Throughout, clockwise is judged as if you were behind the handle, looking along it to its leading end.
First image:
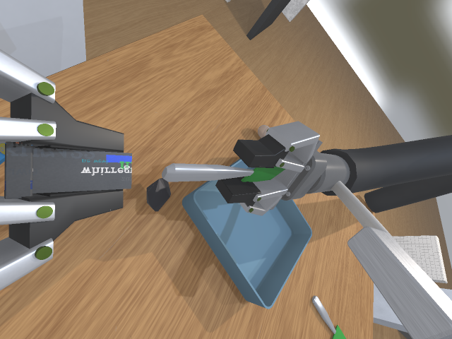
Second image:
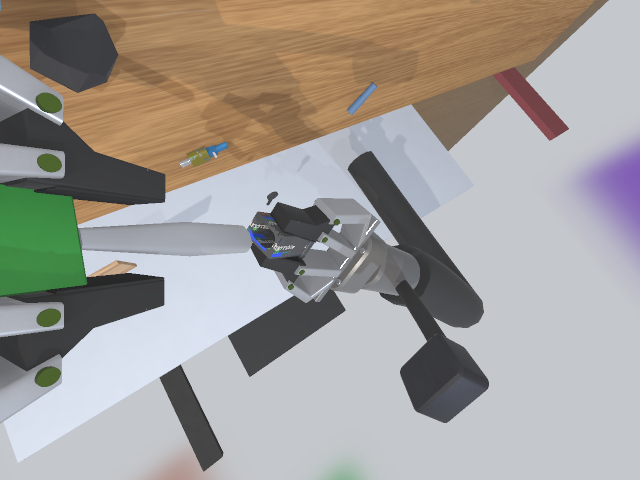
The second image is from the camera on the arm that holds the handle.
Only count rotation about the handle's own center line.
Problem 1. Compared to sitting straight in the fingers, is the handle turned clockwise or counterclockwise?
Counterclockwise

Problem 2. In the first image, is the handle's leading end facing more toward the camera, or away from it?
Toward

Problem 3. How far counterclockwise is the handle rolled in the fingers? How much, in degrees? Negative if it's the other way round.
19.8
